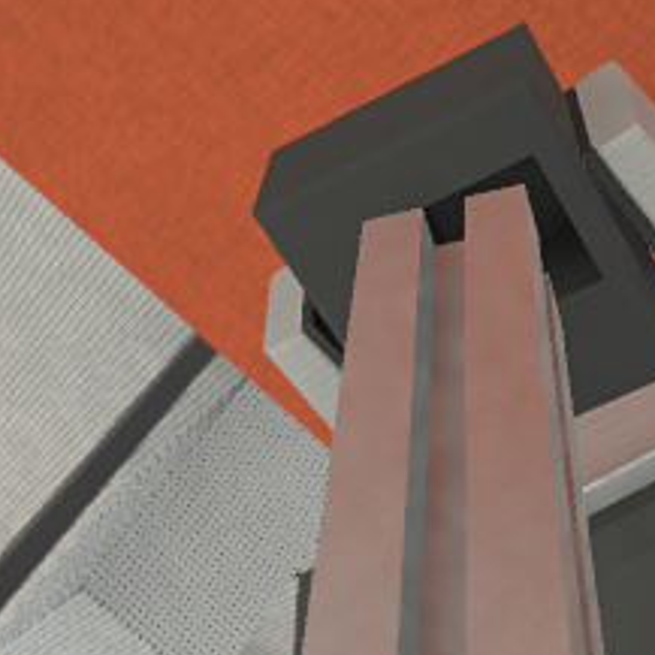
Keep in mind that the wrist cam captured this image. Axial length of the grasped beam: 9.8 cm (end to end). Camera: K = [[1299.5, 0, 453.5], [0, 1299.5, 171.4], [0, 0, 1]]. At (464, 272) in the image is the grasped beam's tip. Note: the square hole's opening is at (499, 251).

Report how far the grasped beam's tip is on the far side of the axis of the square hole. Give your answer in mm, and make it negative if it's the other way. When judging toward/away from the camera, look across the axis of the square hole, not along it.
-7
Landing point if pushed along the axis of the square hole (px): (464, 205)
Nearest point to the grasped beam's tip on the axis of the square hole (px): (502, 322)

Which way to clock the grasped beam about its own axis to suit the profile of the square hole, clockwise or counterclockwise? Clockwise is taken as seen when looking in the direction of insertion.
Counterclockwise

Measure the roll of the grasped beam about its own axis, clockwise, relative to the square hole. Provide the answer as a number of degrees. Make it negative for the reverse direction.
14

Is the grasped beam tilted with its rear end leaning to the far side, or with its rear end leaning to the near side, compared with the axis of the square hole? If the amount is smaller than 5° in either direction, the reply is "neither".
neither

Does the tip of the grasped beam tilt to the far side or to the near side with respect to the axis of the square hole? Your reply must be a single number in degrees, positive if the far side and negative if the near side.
-1
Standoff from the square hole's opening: 19 mm
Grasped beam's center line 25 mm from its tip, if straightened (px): (463, 388)
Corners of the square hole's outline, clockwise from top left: (392, 222), (533, 154), (604, 279), (467, 342)
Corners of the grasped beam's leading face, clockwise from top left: (363, 221), (524, 183), (561, 321), (408, 355)
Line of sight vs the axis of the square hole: 28°
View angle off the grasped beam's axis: 30°
